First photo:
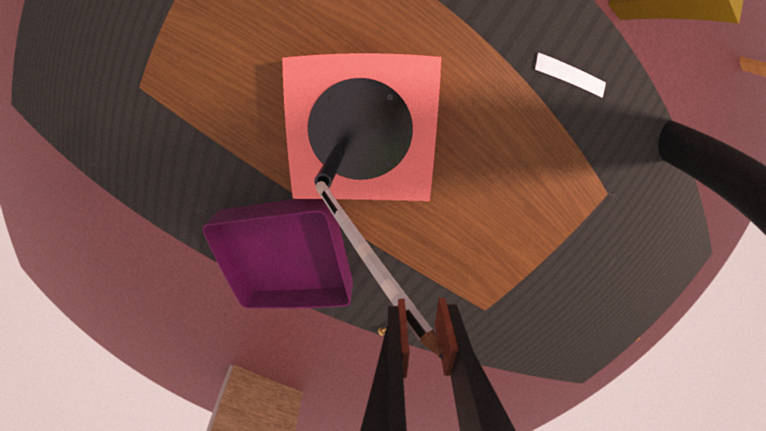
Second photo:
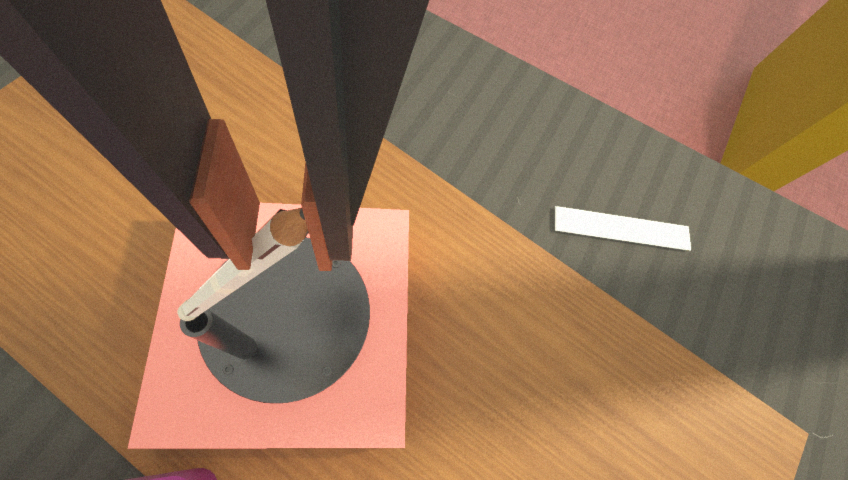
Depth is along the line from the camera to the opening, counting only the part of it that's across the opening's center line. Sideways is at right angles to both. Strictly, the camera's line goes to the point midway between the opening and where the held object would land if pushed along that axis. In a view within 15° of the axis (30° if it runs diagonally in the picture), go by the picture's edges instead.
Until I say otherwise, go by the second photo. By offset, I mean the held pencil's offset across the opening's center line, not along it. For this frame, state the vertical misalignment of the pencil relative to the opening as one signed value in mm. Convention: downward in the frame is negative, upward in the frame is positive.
+1.6 mm

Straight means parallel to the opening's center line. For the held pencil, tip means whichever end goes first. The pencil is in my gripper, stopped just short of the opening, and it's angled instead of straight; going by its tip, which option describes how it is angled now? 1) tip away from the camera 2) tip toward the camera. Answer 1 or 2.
1

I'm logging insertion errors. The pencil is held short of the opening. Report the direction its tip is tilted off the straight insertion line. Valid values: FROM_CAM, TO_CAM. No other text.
FROM_CAM

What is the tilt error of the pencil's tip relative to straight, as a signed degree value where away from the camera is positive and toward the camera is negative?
+26°
